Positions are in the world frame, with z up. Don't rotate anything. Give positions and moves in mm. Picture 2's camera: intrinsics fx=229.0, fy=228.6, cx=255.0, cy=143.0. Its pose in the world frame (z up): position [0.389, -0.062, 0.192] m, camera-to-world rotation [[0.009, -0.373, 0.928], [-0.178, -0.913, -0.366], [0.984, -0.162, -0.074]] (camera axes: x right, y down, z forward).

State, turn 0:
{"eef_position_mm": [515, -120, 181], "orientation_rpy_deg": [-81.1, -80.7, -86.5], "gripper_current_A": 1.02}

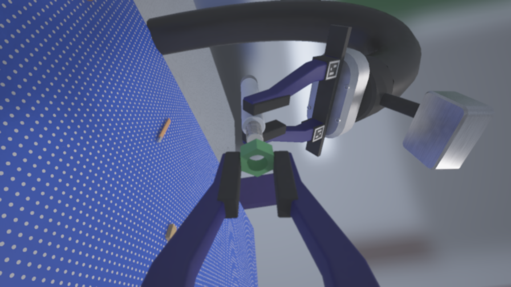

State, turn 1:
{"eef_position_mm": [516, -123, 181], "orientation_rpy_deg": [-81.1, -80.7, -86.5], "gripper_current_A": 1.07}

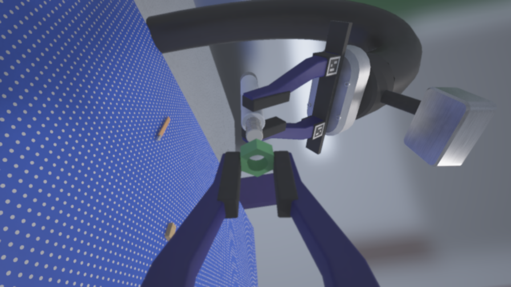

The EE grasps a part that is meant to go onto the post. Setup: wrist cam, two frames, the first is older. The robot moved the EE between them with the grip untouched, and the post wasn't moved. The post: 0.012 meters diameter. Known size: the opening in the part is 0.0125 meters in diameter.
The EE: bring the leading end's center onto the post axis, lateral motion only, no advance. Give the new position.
[516, -123, 181]
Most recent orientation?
[-81.1, -80.7, -86.5]
